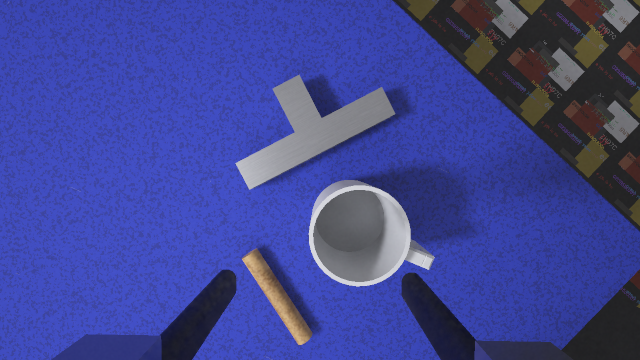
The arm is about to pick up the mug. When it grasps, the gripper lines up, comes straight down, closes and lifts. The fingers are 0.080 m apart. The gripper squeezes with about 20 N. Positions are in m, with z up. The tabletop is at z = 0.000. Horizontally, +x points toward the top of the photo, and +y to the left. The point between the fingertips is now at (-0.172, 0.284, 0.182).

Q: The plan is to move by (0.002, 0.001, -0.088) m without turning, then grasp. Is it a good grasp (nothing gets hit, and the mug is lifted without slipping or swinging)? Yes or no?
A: No

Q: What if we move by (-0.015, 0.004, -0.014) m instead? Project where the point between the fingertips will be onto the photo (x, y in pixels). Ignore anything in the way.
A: (311, 301)

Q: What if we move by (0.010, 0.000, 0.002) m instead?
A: (318, 265)

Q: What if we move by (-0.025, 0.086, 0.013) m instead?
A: (129, 349)

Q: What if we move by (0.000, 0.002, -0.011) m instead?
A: (314, 276)

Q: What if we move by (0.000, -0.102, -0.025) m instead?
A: (498, 267)

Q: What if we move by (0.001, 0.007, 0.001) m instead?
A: (304, 283)

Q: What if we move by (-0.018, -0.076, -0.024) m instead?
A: (451, 298)

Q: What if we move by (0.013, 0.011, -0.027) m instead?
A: (299, 244)
